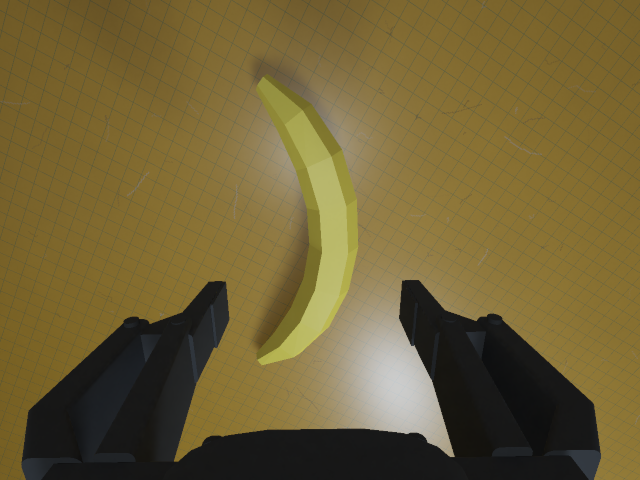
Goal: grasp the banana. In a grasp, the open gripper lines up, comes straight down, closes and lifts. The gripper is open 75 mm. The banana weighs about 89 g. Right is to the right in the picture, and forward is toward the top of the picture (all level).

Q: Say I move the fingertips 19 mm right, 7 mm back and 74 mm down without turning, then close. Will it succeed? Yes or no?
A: Yes

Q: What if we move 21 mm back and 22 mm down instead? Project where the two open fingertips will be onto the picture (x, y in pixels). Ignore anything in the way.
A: (241, 317) and (387, 316)

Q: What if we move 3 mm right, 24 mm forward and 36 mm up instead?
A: (204, 287) and (441, 286)

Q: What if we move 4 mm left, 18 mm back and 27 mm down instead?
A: (235, 306) and (378, 305)

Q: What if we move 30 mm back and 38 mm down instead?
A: (248, 316) and (380, 315)

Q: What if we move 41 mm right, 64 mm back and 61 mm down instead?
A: (320, 342) and (433, 341)

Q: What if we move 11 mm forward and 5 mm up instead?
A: (223, 282) and (405, 281)

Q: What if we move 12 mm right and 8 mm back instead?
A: (255, 316) and (425, 315)

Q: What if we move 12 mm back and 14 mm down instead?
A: (236, 309) and (391, 307)
